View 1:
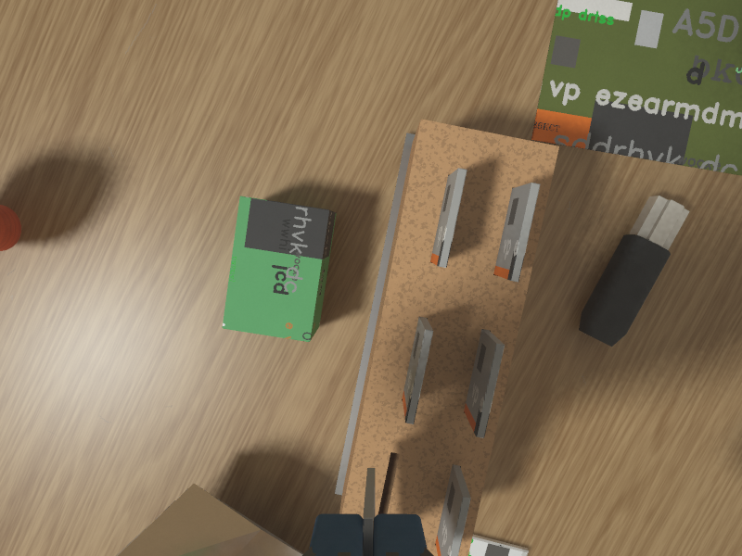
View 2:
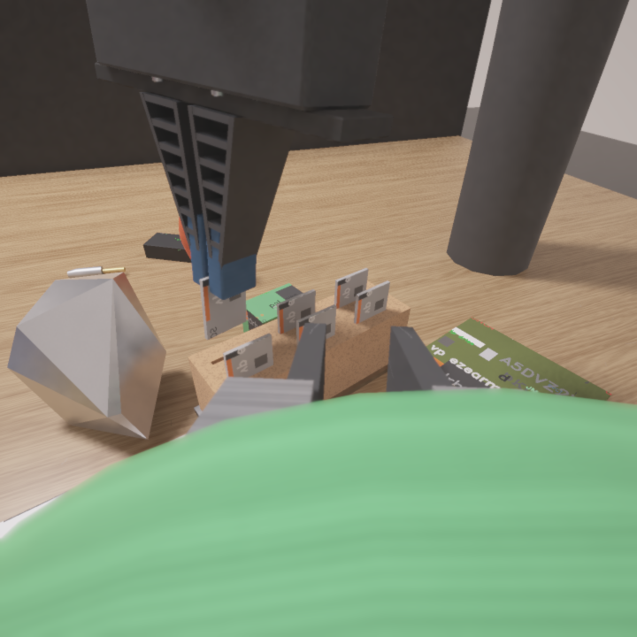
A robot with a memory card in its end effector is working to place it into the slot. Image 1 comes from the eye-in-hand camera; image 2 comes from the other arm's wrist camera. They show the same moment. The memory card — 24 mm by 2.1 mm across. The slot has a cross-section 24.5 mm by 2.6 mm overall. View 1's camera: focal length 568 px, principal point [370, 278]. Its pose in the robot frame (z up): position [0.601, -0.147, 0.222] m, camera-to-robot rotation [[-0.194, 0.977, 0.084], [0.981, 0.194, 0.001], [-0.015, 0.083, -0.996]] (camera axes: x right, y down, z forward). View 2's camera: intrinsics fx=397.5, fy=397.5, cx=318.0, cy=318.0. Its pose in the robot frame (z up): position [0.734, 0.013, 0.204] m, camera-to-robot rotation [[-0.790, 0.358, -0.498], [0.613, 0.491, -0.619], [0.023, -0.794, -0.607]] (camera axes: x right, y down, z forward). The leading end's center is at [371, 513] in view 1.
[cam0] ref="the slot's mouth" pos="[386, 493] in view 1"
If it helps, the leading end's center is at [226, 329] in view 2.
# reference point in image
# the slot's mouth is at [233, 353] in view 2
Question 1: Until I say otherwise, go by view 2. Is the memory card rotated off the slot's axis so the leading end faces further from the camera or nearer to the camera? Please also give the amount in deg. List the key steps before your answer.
If it were straight, the memory card would be seen about 52° from end-on
It's seen about 55° from end-on
Its tail end leans 55 - 52 = 3° further from the camera, so its leading end points nearer to the camera
=> 3 degrees nearer
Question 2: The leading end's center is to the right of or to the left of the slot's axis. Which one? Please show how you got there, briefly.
Leading end at [226, 329], slot at [233, 353]
Gap along the axis ≈ 12.9 mm
Pushed straight in, it lands at [229, 349]
Its miss has a component of 3.4 px to the left
Scale that way ≈ 1.99 px/mm
Offset = 3.4 / 1.99 = 1.7 mm
=> left
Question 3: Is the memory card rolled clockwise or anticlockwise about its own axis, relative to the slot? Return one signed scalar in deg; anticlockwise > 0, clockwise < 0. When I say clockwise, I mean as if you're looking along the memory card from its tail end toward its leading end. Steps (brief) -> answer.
Across its leading end, its midline runs from [206, 339] to [245, 320]
Matched to the slot, that would run from [203, 337] to [247, 322]
So it's rolled about 11° anticlockwise
=> +11
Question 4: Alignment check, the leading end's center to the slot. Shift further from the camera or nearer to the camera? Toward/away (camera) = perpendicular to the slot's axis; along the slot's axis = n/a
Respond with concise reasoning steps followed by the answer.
View 2: leading end at [226, 329], slot at [233, 353]
View 1: leading end at [371, 513], slot at [386, 493]
Let g be the gap along the axis, d the offset away from view 2's camera, and s the offset to the right in view 2
s ≈ -1.7 mm
In view 2 it looks 12.3 mm out along the axis: 0.75 g + 0.66 d = 12.3
In view 1 it looks 4.8 mm out along the axis: 0.43 g - 0.52 d - 0.74 s = 4.8
Solving: g = 13.0 mm, d = 3.9 mm
=> nearer
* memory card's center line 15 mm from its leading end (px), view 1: [369, 539]
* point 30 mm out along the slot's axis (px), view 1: [388, 553]
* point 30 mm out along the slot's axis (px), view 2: [226, 305]
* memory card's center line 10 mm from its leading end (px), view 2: [225, 312]
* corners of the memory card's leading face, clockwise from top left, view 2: [205, 338], [243, 319], [246, 321], [207, 340]
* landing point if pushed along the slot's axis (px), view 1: [371, 490]
